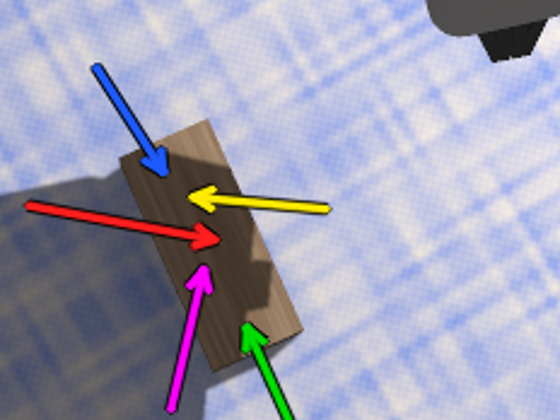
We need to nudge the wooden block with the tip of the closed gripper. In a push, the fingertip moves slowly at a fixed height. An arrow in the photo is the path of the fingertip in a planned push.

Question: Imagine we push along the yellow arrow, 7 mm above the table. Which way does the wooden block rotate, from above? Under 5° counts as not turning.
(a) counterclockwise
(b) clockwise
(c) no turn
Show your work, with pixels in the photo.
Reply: The push goes from [326, 209] to [193, 197].
In the photo, it goes mostly left.
The center of mass is at [210, 246].
The push's line passes above the center of mass.
Pushing left, above the center of mass, turns it counterclockwise.
Answer: a
